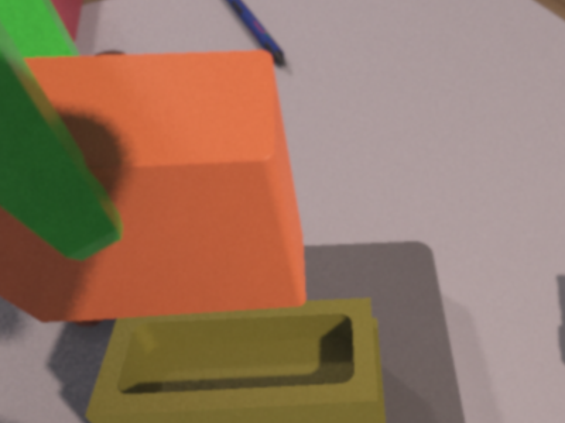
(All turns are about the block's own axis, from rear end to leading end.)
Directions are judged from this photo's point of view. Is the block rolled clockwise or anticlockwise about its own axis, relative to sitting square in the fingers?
clockwise
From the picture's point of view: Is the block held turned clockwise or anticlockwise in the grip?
clockwise
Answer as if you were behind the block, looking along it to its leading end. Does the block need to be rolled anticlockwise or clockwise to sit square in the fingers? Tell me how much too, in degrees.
anticlockwise, 17°
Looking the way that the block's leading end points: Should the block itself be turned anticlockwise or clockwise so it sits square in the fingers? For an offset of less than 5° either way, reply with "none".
anticlockwise
